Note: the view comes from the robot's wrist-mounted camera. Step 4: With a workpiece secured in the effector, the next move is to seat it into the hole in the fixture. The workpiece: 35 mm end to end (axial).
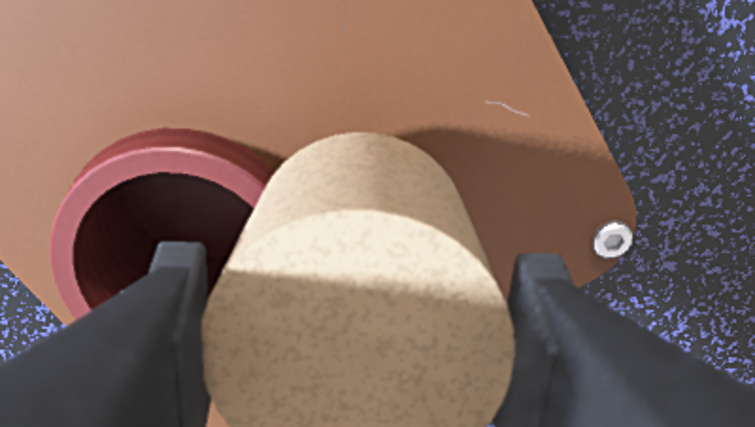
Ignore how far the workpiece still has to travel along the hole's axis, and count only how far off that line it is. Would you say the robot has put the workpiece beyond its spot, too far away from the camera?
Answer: No
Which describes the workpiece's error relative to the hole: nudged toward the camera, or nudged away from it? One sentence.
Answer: It's nudged toward the camera.
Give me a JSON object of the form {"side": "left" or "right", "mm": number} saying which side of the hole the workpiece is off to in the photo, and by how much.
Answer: {"side": "right", "mm": 25.7}
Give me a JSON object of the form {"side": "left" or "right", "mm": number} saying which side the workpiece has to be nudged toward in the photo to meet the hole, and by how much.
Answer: {"side": "left", "mm": 25.7}
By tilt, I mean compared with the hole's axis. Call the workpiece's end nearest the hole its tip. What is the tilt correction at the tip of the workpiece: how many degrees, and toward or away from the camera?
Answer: 5° toward the camera
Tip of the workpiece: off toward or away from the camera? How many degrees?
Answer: Away, 5°
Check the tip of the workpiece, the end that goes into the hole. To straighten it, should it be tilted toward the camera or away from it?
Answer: Toward the camera
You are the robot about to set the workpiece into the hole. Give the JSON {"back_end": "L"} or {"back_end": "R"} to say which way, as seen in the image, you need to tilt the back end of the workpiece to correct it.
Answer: {"back_end": "R"}
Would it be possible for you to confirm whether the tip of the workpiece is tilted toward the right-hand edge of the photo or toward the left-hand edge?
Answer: It is tilted toward the right-hand edge.
